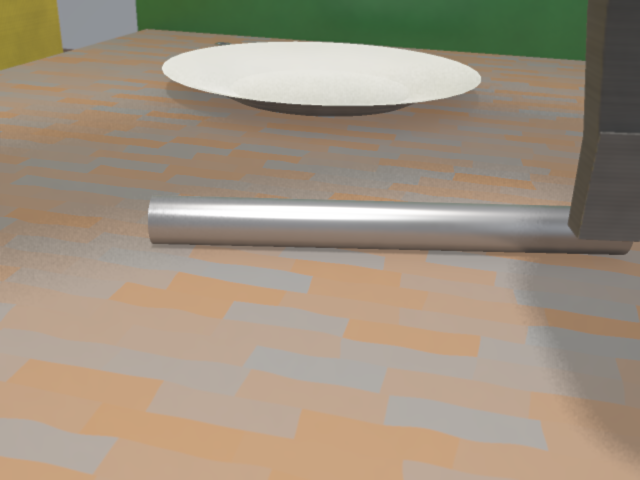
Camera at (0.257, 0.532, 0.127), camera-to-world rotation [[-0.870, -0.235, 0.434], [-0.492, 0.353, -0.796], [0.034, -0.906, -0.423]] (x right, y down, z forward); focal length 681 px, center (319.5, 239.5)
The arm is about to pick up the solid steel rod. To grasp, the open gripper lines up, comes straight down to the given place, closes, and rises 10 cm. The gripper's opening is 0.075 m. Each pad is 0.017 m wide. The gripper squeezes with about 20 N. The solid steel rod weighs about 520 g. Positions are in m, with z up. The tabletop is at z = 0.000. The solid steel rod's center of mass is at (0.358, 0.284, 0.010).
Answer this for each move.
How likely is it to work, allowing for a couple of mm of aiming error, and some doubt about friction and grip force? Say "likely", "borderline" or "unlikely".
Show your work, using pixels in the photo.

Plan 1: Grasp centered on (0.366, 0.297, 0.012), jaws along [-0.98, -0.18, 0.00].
Open fingertips: (277, 215) and (451, 244)
Their height above the table: 0.012 m
Way in: a finger hits the solid steel rod at (271, 200).
Answer: unlikely
